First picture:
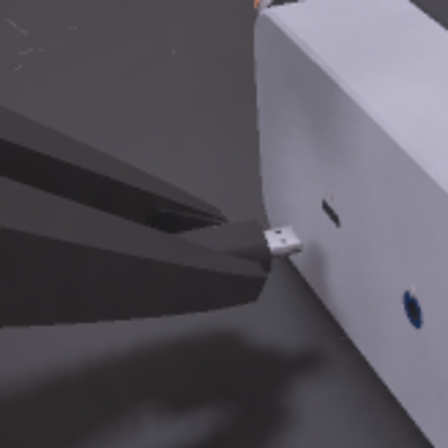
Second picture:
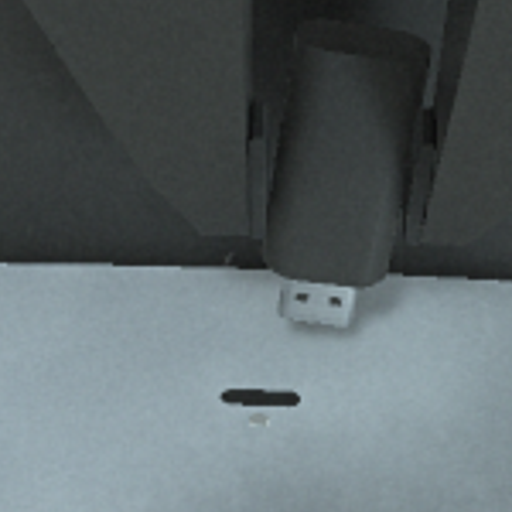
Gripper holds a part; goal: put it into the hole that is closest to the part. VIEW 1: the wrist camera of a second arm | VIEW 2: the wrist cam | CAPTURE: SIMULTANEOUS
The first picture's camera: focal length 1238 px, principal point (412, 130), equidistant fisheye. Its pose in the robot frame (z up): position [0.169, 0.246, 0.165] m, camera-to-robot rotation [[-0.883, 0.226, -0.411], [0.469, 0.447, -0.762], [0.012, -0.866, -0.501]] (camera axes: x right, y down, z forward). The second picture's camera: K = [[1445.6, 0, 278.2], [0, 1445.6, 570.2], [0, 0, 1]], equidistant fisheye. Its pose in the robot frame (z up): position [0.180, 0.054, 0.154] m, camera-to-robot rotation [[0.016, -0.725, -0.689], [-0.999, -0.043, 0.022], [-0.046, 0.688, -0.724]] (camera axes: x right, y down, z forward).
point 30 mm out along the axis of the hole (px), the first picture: (188, 252)
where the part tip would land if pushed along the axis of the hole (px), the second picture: (312, 357)

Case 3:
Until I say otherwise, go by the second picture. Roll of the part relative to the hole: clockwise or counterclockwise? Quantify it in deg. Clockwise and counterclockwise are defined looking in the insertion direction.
counterclockwise, 1 deg
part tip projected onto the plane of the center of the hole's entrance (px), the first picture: (320, 232)
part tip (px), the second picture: (314, 318)

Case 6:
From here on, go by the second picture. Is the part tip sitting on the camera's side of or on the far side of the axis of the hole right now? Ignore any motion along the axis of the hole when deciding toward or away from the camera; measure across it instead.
far side
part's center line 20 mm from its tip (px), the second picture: (342, 159)
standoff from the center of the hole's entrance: 5.4 mm
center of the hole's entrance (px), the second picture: (260, 397)

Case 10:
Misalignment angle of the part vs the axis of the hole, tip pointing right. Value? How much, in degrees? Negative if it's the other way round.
-7

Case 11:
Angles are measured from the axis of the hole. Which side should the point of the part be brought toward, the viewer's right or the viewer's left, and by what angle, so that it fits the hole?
The viewer's right, 7°
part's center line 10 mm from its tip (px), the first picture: (249, 248)
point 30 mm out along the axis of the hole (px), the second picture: (263, 149)
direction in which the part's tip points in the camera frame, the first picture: [0.93, -0.17, 0.32]
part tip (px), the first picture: (296, 238)
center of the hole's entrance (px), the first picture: (330, 213)

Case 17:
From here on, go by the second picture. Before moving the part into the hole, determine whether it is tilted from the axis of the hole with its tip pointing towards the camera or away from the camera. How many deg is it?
0 deg
